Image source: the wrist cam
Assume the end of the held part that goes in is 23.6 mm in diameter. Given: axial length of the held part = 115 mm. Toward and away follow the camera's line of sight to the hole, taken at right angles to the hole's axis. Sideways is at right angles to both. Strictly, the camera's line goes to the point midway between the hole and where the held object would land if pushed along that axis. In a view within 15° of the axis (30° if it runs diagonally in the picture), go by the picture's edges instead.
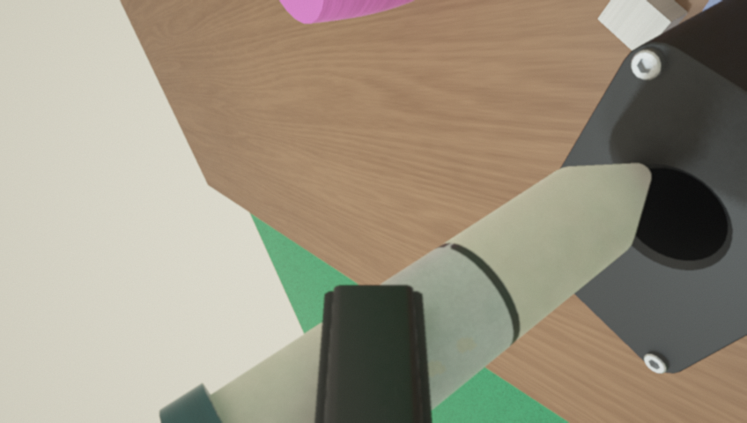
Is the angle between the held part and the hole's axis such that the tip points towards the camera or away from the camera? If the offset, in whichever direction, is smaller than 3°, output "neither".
neither

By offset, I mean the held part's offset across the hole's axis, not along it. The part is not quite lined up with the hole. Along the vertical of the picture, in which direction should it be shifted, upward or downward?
Downward

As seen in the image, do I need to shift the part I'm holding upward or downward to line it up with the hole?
downward
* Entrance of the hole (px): [665, 218]
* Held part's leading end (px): [639, 174]
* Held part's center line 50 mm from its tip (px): [498, 276]
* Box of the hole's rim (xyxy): [616, 171, 724, 264]
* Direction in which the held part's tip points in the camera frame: [0.80, -0.45, 0.40]

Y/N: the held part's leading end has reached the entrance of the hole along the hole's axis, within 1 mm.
Yes
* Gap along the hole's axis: 0.1 mm
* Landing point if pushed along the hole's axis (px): [639, 174]
